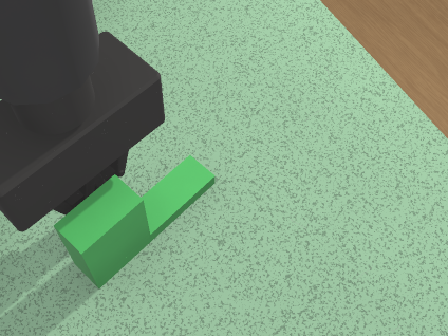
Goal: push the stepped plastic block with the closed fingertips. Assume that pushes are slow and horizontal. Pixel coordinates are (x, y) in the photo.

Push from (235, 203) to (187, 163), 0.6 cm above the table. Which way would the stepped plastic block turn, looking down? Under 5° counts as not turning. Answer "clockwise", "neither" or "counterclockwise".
counterclockwise
